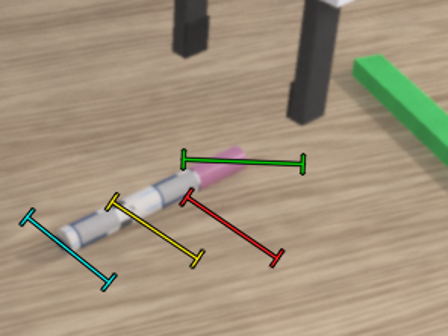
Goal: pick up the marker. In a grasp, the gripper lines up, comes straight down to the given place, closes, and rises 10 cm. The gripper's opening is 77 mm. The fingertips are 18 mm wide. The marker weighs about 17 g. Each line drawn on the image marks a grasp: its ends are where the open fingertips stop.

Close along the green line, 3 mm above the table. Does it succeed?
No
